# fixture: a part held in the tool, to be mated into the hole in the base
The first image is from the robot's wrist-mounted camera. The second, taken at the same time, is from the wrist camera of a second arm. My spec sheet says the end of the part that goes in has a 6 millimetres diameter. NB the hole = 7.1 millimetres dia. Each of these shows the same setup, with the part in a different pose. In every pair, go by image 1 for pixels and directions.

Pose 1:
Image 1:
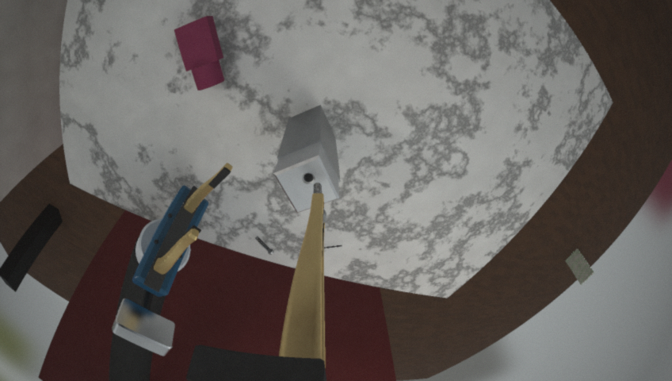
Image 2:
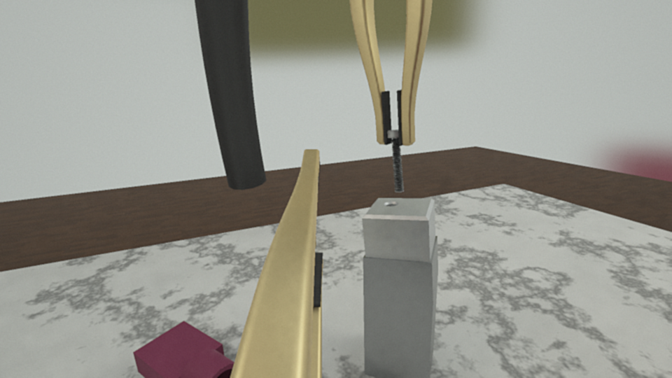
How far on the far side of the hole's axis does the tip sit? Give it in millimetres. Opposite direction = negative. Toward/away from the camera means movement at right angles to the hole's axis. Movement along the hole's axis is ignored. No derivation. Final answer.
1.3

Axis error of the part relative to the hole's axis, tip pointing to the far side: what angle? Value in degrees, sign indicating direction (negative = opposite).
3

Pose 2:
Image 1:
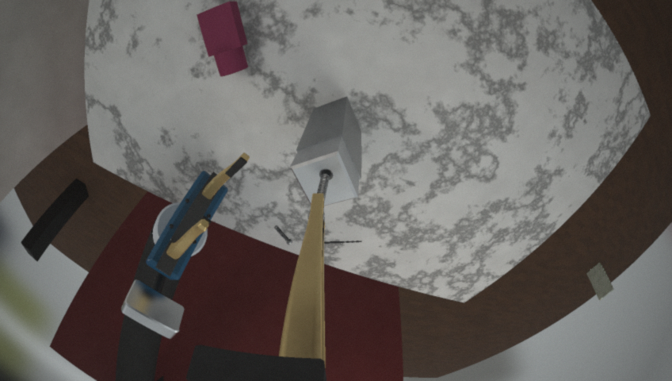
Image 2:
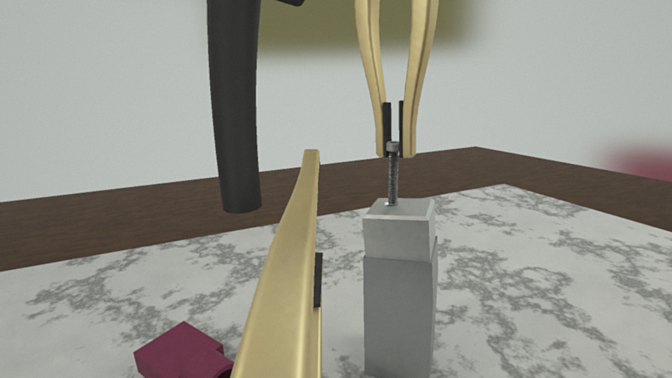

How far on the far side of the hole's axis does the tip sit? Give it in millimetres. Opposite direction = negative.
1.4

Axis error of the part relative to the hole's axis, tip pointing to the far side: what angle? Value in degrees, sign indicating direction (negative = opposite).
-6

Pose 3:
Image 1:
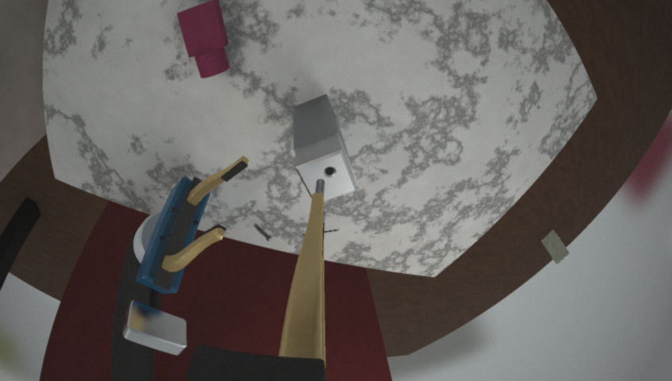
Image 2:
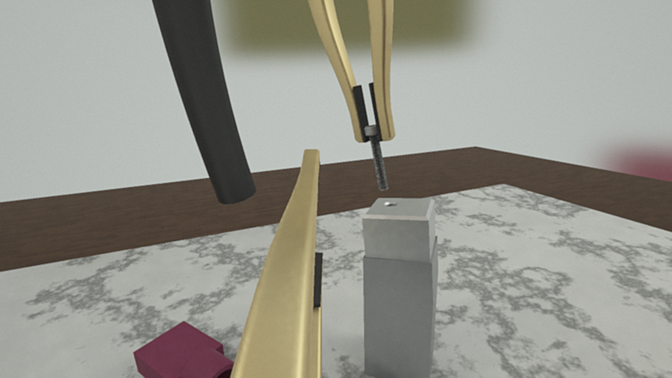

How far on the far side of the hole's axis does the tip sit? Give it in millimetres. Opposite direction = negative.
-0.7

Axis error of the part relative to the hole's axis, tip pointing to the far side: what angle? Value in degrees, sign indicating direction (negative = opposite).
4
